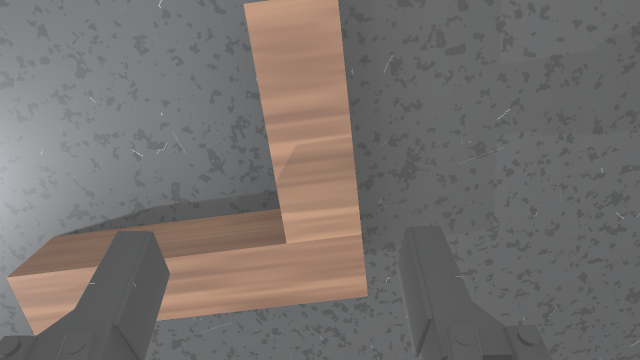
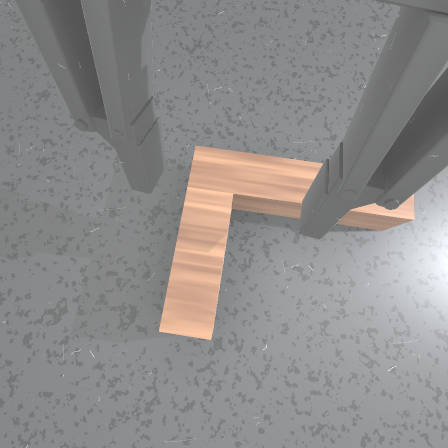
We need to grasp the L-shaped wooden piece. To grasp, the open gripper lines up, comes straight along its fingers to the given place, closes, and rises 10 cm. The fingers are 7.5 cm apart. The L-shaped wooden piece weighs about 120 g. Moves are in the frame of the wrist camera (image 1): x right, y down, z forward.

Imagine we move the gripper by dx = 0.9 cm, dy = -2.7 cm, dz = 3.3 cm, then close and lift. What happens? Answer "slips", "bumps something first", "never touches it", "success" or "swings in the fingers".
success

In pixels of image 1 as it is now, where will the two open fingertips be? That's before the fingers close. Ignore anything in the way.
(216, 168) and (406, 166)
